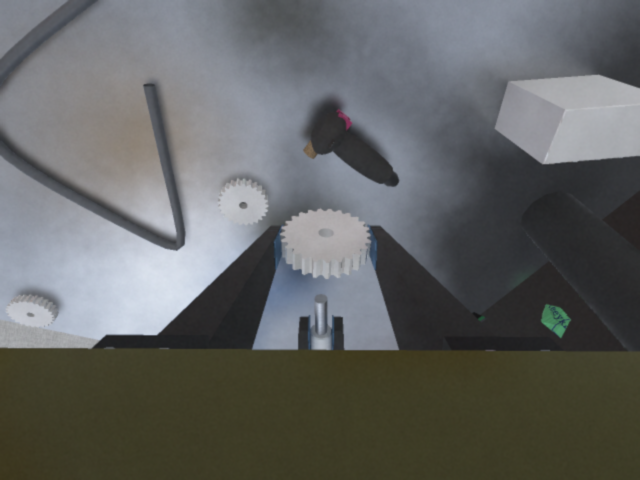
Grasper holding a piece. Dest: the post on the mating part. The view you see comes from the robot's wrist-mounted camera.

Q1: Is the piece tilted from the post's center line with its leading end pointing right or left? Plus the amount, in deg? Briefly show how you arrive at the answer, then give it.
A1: Leading end at (325, 248)
10 mm back along its center line: (326, 229)
If it were straight, that would be at (325, 229)
The difference has a component of 0.8 px right
At about 2.4 px/mm, that's 0.8 / 2.4 = 0.3 mm
Its rear end leans asin(0.3 / 10) = 2° that way, so its leading end points left
Answer: left, 2°

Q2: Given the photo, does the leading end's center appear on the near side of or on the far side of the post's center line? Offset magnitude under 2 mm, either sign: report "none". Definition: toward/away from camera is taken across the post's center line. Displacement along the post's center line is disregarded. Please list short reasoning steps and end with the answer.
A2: Leading end at (325, 248), post at (320, 298)
Gap along the axis ≈ 24.6 mm
Pushed straight on, it lands at (325, 289)
Its miss has a component of 9.8 px to the far side
Scale that way ≈ 1.53 px/mm
Offset = 9.8 / 1.53 = 6.4 mm
Answer: far side

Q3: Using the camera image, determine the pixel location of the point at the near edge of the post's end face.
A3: (320, 303)

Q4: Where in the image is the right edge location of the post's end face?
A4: (327, 298)

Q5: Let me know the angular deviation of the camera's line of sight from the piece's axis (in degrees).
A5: 52°

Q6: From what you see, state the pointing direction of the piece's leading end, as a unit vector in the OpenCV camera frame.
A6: [-0.03, 0.80, 0.60]
